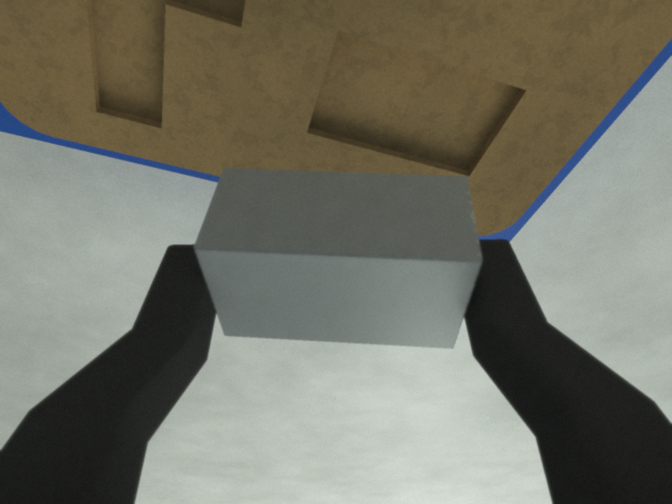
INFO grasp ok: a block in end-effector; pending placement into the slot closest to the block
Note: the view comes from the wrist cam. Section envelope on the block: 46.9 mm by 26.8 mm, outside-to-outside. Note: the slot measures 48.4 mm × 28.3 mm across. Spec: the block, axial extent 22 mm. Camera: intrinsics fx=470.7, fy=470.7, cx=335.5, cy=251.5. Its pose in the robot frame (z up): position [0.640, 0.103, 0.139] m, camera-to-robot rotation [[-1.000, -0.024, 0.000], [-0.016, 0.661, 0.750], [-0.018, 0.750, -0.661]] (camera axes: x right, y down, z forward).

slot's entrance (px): (412, 112)
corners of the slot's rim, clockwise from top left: (338, 30), (526, 90), (469, 176), (306, 132)
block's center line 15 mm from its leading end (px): (338, 275)
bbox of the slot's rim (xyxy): [306, 30, 526, 176]
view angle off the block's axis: 44 degrees
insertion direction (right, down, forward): [0.02, -0.75, 0.66]
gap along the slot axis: 35.5 mm
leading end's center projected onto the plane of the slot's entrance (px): (344, 125)
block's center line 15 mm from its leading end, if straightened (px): (343, 276)
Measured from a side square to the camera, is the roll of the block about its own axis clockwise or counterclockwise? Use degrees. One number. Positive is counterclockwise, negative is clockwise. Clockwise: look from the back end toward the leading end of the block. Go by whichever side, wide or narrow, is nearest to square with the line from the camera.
4
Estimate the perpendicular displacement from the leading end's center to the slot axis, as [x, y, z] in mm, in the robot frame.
[-17.1, -4.5, 0.0]
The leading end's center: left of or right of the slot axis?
left
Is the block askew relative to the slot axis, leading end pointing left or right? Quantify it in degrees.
3 degrees right
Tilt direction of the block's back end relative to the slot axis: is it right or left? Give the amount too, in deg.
3 degrees left
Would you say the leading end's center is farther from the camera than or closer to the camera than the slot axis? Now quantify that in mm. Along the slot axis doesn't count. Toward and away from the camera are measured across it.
2.0 mm farther
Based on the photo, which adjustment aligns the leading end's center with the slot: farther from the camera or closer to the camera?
closer
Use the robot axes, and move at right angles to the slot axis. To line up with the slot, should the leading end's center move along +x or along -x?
-x
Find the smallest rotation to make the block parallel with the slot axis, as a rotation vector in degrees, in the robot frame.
[-1, -3, 0]
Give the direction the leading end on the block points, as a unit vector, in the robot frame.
[-0.05, 0.01, -1.00]
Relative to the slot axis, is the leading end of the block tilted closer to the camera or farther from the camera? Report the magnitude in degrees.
1 degree farther
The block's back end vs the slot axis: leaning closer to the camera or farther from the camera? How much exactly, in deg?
1 degree closer
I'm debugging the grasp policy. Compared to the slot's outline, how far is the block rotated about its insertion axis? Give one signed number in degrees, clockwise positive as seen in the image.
-18°
